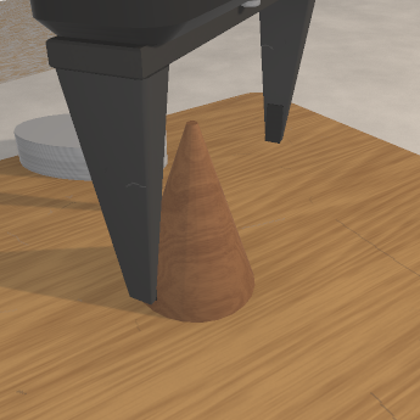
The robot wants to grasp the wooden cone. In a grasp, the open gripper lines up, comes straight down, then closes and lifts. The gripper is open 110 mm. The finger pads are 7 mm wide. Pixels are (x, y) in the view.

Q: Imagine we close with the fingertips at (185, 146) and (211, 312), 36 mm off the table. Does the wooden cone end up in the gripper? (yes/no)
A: yes
